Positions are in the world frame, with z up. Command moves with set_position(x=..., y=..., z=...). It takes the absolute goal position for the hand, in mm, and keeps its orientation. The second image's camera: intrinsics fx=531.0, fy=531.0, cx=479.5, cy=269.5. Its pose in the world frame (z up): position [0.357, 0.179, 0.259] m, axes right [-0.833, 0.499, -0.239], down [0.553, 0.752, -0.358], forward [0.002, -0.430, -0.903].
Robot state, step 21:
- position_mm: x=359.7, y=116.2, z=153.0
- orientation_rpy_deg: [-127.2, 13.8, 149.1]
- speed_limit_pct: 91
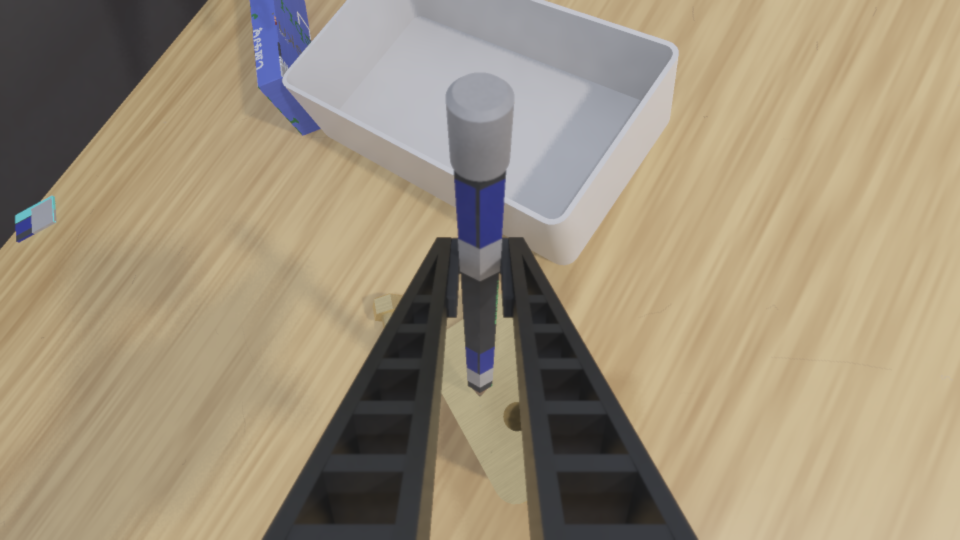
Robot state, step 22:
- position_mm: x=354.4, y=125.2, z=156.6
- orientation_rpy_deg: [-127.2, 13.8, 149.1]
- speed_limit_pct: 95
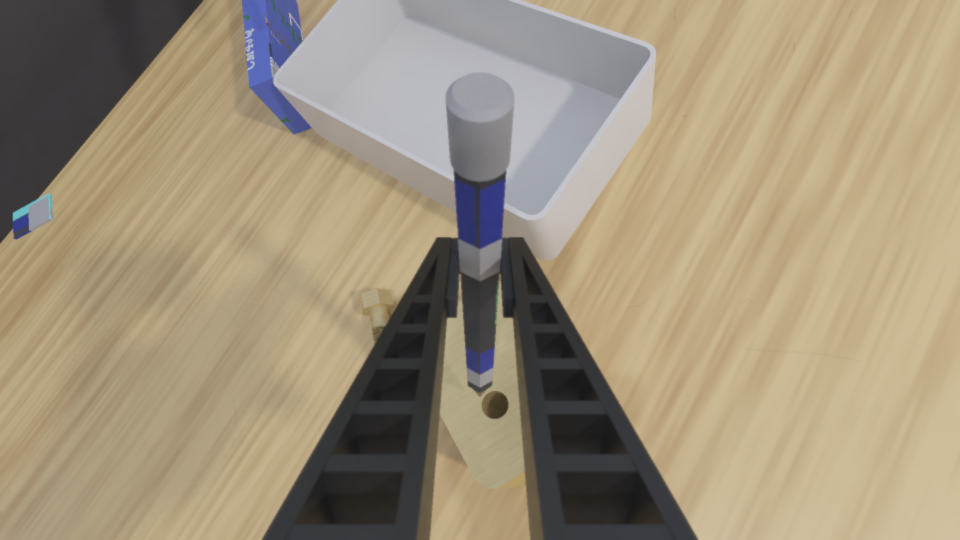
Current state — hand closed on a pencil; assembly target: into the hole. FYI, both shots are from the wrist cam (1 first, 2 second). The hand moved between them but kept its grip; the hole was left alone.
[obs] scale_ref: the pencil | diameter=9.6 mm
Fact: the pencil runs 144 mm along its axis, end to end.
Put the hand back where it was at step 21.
set_position(x=359.7, y=116.2, z=153.0)
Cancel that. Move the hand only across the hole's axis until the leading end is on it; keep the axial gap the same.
set_position(x=352.5, y=129.0, z=156.6)
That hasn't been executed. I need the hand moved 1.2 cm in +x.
set_position(x=366.4, y=125.2, z=156.6)
